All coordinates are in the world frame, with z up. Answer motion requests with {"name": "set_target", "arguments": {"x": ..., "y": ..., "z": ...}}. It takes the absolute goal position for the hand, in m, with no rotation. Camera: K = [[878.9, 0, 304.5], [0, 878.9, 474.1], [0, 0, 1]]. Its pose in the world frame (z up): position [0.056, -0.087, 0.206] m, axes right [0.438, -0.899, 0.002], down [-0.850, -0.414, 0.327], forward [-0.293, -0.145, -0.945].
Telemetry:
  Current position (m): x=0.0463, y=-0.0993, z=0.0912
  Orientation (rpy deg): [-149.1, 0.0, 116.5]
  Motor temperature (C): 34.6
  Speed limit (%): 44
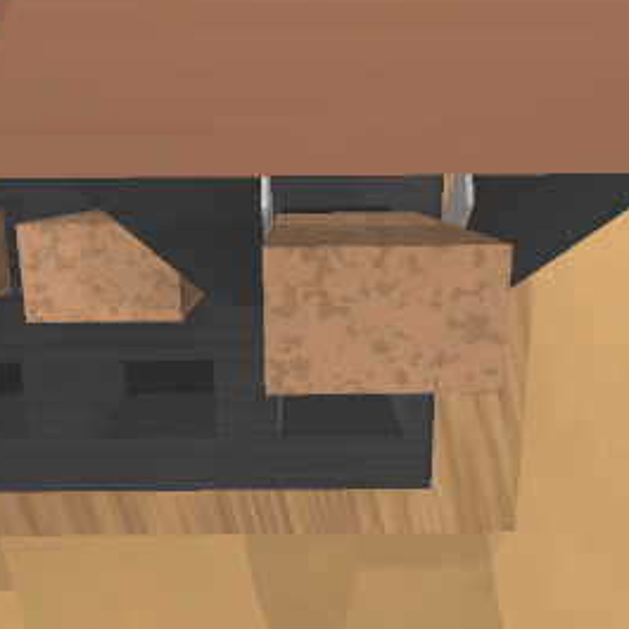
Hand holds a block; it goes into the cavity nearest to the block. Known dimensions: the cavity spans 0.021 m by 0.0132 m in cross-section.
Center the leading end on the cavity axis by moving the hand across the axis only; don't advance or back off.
{"name": "set_target", "arguments": {"x": 0.0462, "y": -0.0994, "z": 0.0912}}

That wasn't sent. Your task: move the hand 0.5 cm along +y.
{"name": "set_target", "arguments": {"x": 0.0463, "y": -0.0943, "z": 0.0912}}
